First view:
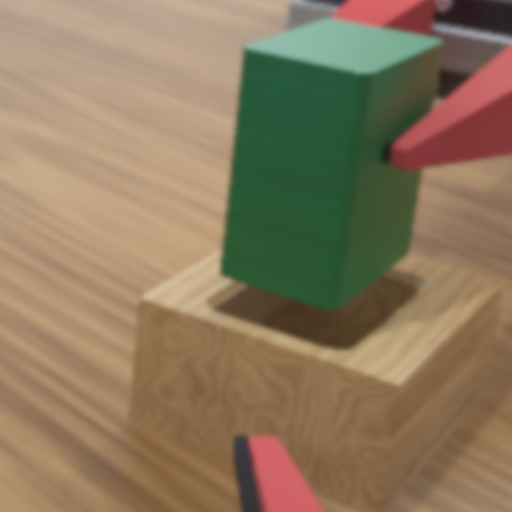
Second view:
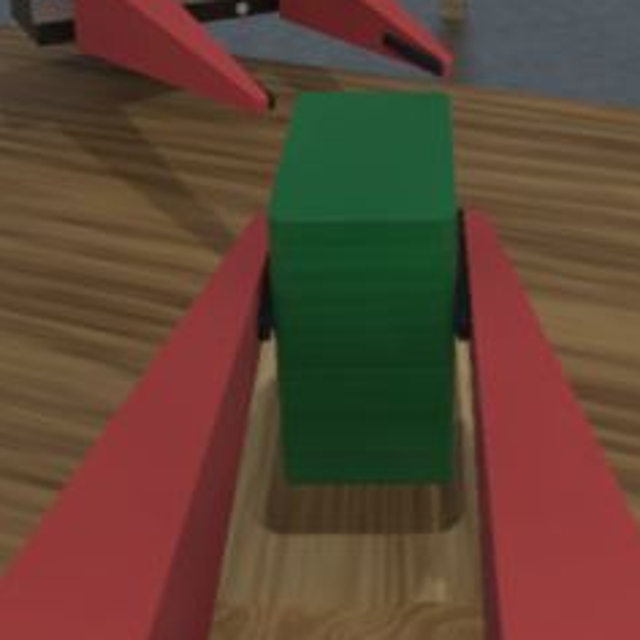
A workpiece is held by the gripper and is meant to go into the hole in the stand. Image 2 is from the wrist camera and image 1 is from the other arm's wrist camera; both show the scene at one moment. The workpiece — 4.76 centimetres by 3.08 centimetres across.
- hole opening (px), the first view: (320, 292)
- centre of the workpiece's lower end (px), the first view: (317, 263)
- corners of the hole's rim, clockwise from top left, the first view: (206, 305), (301, 244), (426, 280), (343, 350)
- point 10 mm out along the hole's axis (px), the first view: (325, 254)
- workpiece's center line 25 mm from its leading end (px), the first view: (330, 165)
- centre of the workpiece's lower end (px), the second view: (373, 391)
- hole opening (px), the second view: (364, 420)
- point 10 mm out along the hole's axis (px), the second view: (363, 379)
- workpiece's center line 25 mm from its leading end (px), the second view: (371, 285)
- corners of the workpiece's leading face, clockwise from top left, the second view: (308, 316), (448, 316), (454, 485), (281, 485)
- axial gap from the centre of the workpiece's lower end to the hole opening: 0.0071 m
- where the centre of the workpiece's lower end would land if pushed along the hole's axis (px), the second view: (374, 420)
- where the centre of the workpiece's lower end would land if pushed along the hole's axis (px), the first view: (313, 290)

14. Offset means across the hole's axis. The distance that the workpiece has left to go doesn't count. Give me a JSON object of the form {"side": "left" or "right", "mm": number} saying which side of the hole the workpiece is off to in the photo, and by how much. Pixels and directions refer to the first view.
{"side": "left", "mm": 1.8}

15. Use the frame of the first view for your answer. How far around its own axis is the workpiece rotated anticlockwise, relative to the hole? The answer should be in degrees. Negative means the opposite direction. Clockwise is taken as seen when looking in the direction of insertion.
0

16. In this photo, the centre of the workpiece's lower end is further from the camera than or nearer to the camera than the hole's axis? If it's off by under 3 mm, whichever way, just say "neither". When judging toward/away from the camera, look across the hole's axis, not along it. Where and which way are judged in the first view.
neither

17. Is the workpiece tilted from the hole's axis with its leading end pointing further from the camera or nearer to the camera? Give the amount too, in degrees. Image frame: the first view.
0°
